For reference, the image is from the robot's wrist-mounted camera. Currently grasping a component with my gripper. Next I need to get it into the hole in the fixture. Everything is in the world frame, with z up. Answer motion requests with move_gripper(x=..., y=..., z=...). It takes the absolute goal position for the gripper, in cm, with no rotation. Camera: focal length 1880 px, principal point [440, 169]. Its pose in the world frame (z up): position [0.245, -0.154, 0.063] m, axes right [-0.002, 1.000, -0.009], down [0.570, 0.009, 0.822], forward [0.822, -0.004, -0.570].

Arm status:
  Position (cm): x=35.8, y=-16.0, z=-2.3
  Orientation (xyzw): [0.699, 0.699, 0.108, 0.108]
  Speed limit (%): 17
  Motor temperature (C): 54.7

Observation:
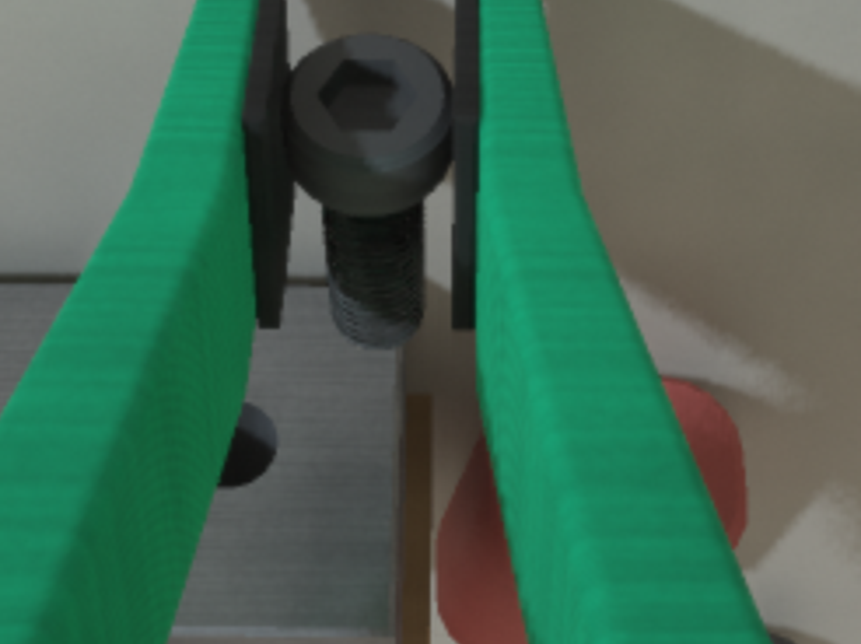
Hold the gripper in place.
move_gripper(x=35.8, y=-16.0, z=-2.3)
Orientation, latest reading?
[0.699, 0.699, 0.108, 0.108]
